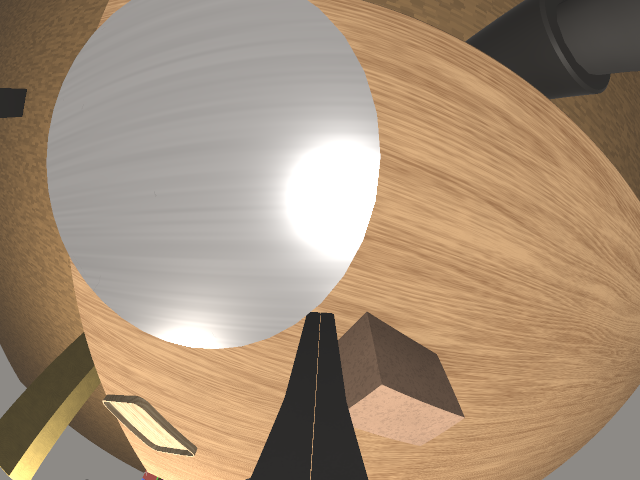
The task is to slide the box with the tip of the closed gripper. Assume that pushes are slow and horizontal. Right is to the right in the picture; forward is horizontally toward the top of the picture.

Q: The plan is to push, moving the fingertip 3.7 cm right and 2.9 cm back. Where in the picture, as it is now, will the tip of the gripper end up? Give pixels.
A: (384, 354)

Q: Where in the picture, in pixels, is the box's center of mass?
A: (395, 383)

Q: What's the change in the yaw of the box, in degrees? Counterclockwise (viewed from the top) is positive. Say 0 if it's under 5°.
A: -11
